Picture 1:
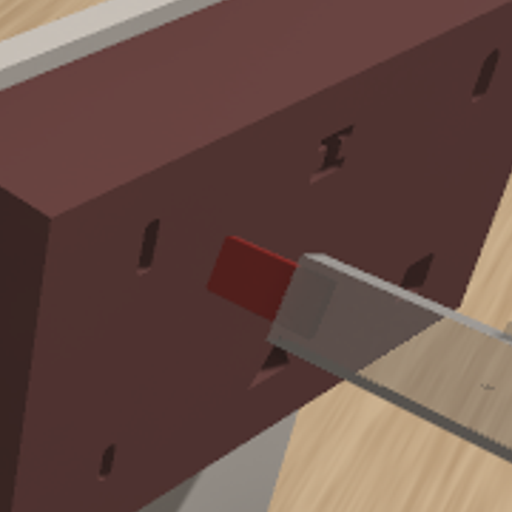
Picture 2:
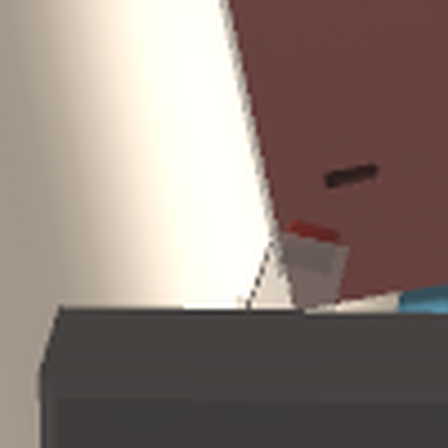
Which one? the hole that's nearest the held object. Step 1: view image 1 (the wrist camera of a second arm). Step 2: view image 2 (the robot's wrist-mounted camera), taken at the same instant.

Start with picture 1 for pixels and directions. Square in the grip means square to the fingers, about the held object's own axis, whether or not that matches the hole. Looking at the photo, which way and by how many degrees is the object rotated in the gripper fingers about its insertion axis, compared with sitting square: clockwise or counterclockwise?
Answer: clockwise, 12°
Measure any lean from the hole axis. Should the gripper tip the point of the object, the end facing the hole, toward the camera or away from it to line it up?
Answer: Toward the camera
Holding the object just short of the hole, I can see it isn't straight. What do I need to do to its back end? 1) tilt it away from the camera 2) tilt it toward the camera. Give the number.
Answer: 1
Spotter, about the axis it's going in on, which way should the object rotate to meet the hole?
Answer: Counterclockwise
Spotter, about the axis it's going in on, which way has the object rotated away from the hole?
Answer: Clockwise
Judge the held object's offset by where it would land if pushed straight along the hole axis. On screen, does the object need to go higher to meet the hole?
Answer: No
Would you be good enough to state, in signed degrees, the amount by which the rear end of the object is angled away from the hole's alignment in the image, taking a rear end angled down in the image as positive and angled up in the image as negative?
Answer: -5°
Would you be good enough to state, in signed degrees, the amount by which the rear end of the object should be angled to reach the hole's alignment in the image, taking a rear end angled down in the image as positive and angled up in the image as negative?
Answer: +5°
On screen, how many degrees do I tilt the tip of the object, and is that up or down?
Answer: 5°, up
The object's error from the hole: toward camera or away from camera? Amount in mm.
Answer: Toward camera, 5.3 mm.
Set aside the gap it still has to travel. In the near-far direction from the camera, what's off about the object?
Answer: It's too near the camera.
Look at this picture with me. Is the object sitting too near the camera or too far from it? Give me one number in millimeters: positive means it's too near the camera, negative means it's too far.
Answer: +5.3 mm
